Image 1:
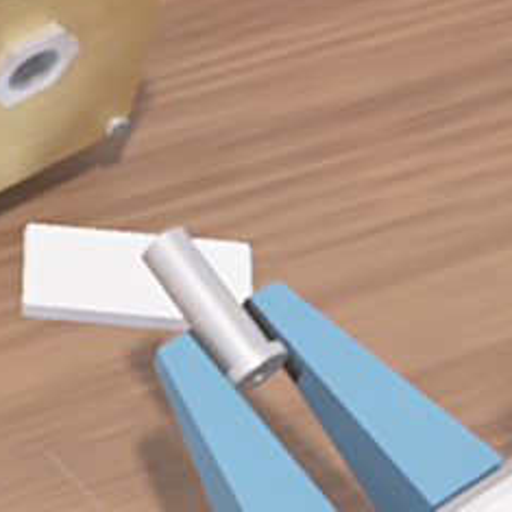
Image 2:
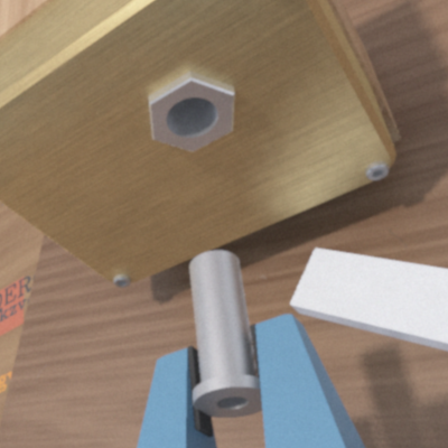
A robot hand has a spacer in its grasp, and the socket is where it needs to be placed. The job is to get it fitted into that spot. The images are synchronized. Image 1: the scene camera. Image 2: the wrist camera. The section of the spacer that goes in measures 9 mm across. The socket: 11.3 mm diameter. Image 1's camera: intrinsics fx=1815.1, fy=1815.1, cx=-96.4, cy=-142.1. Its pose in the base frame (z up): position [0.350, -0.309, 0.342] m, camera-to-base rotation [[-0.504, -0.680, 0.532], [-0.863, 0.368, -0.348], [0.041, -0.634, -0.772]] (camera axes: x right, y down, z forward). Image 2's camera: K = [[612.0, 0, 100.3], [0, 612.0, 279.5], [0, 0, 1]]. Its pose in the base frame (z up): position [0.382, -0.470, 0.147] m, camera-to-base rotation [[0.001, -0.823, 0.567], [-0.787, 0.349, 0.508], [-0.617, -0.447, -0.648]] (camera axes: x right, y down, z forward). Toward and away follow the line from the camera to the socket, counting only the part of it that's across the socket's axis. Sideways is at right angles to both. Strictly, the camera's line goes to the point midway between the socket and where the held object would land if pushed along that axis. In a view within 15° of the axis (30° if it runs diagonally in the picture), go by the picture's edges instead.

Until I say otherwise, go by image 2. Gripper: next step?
It's lined up and straight, so push it straight in.

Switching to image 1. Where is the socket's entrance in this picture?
[33, 70]

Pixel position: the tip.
[162, 244]

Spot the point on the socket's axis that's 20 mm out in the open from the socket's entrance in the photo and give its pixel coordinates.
[95, 154]

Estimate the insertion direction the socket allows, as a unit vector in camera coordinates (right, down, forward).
[-0.50, -0.68, 0.53]

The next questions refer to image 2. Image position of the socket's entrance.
[192, 118]

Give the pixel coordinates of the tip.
[214, 265]

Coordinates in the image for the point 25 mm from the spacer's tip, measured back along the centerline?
[230, 392]

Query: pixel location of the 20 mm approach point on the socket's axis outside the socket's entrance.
[200, 185]

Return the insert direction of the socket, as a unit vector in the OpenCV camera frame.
[0.00, -0.82, 0.57]

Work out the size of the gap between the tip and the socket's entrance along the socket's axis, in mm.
40 mm

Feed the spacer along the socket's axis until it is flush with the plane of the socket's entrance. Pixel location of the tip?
[195, 118]

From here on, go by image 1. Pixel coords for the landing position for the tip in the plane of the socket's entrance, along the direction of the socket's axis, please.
[35, 70]
